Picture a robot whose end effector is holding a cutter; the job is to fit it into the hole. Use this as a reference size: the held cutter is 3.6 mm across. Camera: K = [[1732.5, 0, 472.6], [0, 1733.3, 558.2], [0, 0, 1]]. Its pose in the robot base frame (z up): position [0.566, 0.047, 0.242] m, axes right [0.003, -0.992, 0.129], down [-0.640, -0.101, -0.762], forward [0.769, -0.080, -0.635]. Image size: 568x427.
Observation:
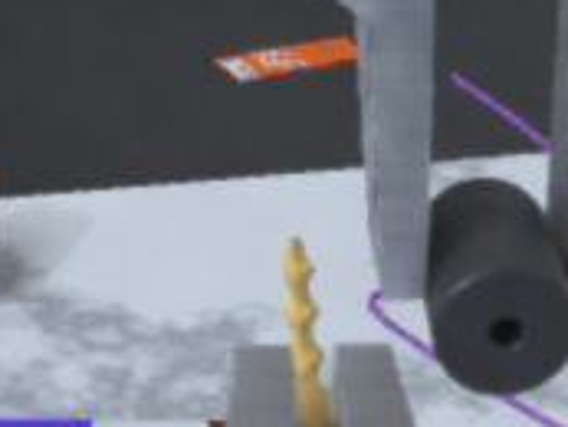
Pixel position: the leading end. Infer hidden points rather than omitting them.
(297, 250)
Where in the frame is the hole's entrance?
(506, 334)
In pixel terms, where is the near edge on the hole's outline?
(504, 319)
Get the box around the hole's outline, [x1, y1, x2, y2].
[489, 319, 523, 349]
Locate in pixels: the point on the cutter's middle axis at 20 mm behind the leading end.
(306, 343)
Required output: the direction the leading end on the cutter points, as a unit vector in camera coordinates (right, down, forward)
[-0.12, -0.61, 0.79]
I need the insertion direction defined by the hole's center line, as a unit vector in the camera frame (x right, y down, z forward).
[-0.12, -0.60, 0.79]
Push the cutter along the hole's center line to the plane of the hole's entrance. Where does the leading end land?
(297, 250)
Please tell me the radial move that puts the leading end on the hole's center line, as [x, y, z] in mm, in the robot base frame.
[2.4, -24.5, -9.3]
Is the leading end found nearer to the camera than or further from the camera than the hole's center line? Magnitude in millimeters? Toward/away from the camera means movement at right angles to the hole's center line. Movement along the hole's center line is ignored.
nearer, 15.5 mm
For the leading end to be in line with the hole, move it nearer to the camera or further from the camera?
further
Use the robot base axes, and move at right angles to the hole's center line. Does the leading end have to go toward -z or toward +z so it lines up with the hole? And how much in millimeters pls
-z, 9.3 mm
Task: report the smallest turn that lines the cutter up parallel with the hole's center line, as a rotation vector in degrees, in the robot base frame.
[0, 0, 0]
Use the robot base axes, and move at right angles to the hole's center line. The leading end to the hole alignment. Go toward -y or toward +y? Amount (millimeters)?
-y, 24.5 mm
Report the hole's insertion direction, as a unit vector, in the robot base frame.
[0.99, 0.12, -0.06]
